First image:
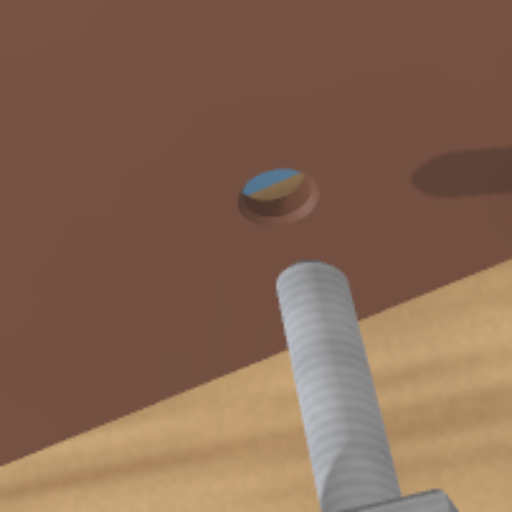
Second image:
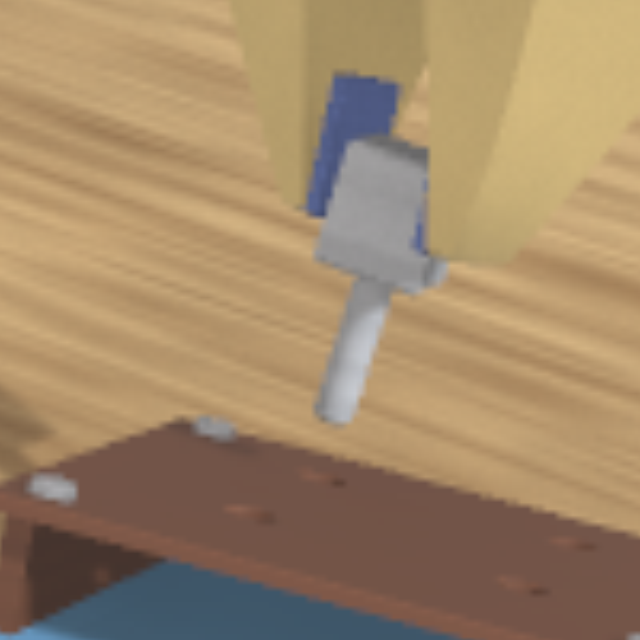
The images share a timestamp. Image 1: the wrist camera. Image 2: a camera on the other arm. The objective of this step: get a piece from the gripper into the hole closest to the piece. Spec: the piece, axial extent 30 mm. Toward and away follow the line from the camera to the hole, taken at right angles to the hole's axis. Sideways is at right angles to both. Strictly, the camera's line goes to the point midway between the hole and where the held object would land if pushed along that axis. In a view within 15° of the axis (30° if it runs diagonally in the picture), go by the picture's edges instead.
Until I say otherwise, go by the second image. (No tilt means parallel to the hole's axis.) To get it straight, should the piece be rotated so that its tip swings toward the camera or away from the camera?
Toward the camera

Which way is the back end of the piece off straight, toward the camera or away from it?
Toward the camera, by 4°.

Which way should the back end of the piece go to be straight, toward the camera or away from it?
Away from the camera, by 4°.

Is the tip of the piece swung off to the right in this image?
No.
